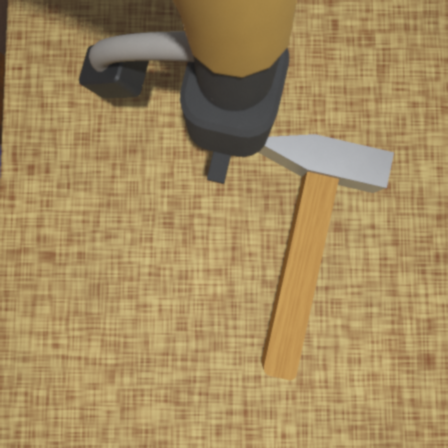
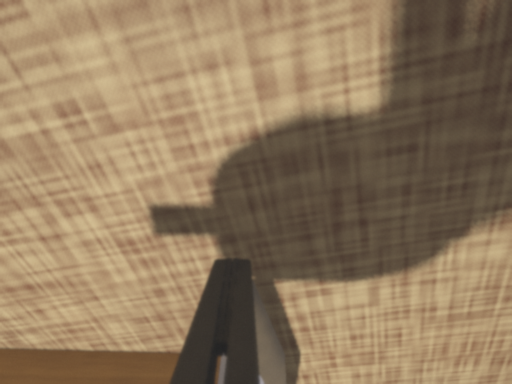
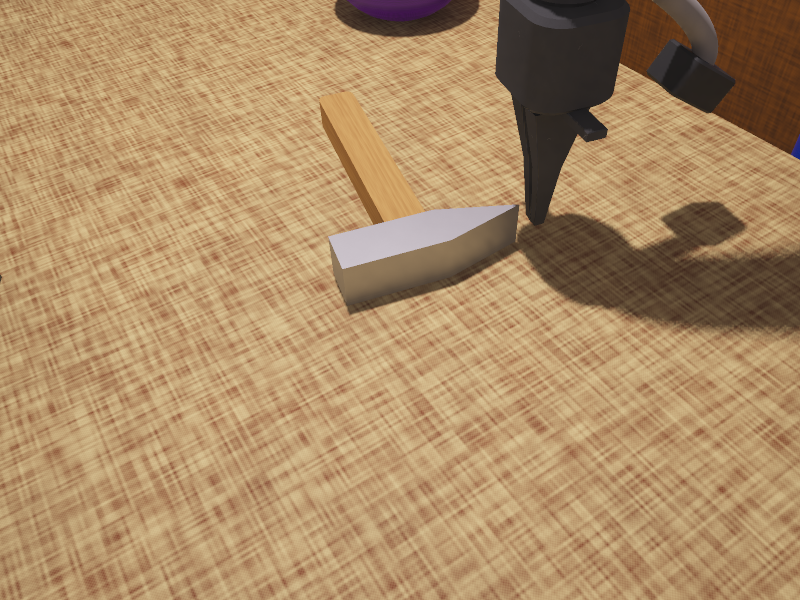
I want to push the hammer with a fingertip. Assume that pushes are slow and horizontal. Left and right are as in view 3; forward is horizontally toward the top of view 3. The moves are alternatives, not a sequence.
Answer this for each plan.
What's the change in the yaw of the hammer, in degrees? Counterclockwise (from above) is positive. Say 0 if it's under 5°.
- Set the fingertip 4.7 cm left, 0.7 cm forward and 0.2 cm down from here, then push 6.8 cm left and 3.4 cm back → 27
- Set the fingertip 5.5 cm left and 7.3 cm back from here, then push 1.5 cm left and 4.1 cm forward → 8
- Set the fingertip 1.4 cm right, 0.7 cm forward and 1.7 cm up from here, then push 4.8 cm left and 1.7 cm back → 0
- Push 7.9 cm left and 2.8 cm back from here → -10
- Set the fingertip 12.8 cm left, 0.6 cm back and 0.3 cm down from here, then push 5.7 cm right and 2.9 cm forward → -39
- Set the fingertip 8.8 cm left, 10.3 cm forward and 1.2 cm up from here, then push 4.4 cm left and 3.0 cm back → 16
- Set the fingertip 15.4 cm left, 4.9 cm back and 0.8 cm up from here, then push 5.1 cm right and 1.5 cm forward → 0
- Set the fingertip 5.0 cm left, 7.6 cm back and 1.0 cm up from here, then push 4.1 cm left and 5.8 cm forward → 0
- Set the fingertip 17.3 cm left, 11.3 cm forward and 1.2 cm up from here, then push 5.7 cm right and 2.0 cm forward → -13
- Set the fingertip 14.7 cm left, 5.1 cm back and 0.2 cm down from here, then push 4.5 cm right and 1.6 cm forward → 0
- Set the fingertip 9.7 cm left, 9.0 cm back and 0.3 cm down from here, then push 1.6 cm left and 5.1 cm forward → -25
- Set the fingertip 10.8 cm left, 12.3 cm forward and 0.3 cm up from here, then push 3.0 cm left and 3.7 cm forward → 0
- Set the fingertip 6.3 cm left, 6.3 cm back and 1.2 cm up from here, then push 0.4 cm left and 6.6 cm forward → 38
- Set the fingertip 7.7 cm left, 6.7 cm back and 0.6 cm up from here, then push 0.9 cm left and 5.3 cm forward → 0
